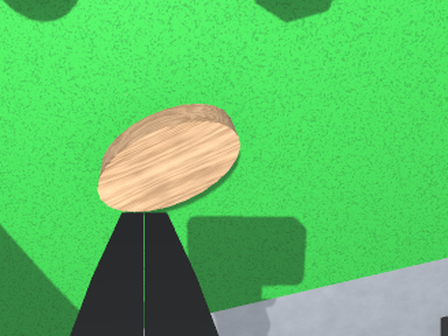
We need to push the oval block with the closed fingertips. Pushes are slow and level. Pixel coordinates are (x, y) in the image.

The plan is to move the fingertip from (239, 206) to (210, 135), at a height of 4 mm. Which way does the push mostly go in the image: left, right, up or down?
up

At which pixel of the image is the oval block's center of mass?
(166, 158)

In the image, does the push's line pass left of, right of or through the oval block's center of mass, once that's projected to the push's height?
Right of it

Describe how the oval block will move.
It slides, and turns counterclockwise by about 30° (seen from above).
